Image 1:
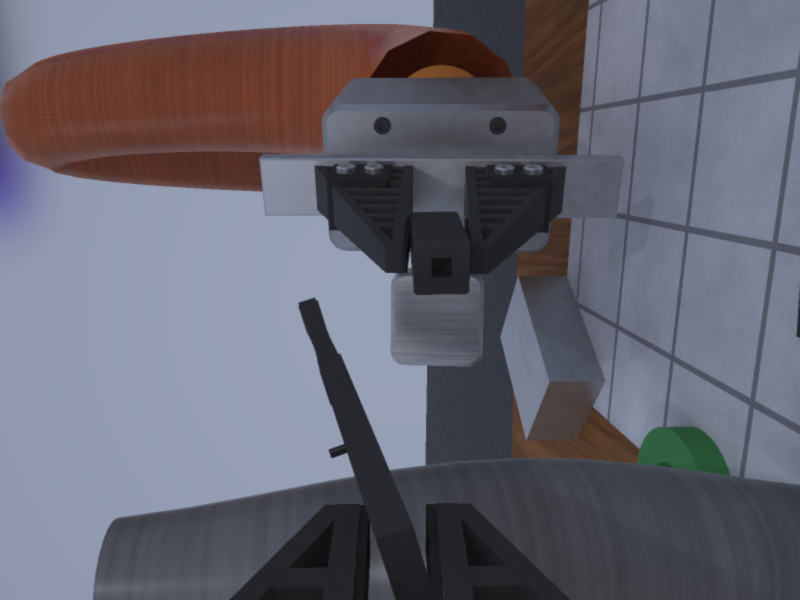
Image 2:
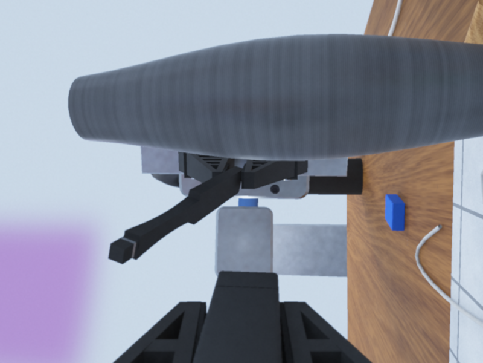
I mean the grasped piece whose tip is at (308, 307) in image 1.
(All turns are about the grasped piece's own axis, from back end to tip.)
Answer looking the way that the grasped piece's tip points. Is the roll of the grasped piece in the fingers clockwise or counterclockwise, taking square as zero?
Counterclockwise
